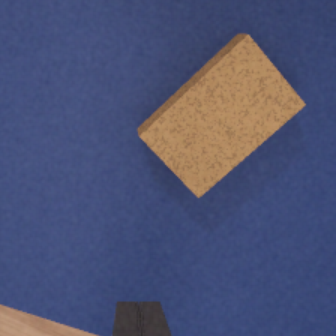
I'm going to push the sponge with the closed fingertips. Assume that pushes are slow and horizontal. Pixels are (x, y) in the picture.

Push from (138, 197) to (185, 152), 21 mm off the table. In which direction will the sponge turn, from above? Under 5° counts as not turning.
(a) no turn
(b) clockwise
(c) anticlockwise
a
